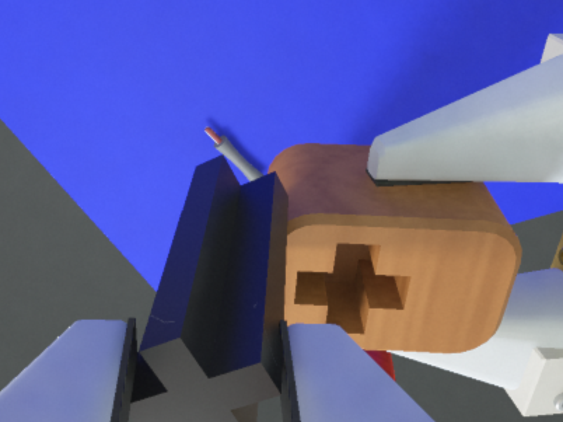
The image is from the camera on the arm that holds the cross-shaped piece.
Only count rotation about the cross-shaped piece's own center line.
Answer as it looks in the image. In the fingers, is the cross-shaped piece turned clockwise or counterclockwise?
Counterclockwise
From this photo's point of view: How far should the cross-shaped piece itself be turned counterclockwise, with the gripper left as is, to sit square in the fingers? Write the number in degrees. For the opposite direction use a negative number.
-29
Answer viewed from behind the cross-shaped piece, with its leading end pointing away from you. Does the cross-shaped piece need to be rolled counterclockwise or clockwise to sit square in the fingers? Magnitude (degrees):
29° clockwise
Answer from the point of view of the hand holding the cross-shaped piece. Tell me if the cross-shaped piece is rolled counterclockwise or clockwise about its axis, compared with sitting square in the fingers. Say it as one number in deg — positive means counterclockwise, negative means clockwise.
29
